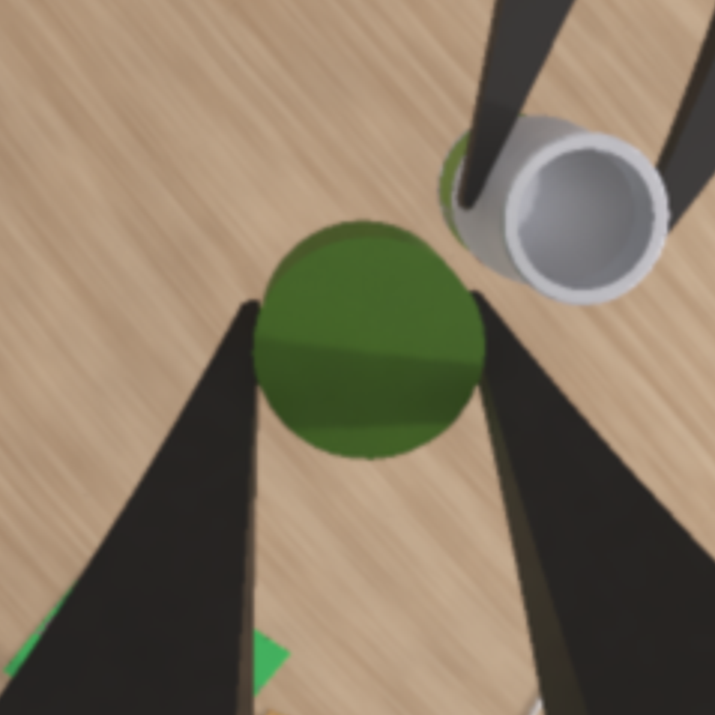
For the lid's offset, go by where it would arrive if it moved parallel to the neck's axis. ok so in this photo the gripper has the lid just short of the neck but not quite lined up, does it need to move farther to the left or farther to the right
farther to the right
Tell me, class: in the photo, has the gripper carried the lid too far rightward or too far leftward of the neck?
It has carried it too far leftward.
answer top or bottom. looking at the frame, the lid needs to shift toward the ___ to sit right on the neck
top
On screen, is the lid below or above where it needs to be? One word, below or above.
below
